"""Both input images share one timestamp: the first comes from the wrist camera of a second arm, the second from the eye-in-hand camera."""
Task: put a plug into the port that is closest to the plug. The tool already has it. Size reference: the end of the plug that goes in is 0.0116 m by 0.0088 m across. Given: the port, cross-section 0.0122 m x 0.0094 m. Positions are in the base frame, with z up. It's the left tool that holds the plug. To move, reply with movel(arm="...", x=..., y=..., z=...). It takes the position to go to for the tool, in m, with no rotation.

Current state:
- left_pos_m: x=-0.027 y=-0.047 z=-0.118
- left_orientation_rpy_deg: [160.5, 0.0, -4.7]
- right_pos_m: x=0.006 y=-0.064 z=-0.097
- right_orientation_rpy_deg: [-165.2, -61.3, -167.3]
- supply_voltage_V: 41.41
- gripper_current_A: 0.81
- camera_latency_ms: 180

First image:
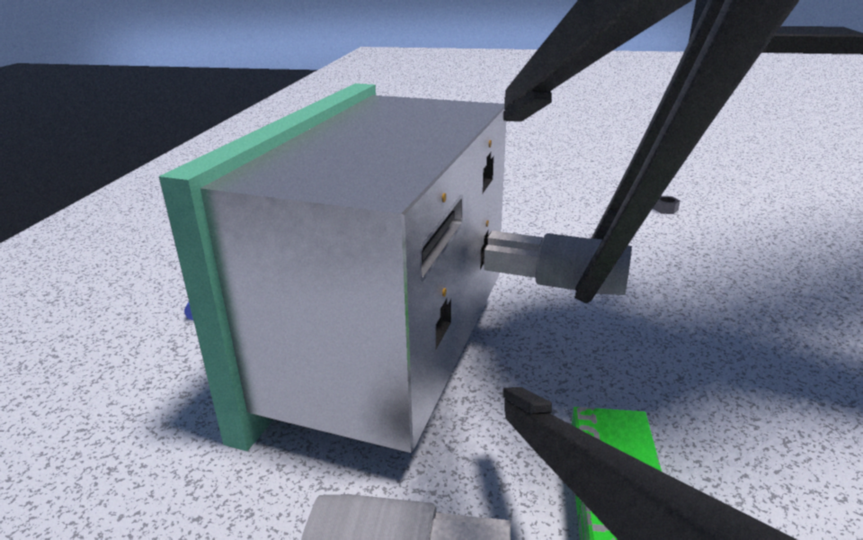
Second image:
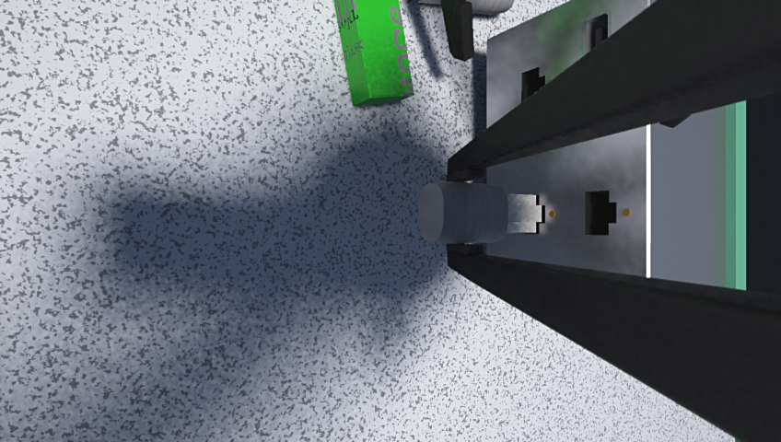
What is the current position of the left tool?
x=-0.027 y=-0.047 z=-0.118
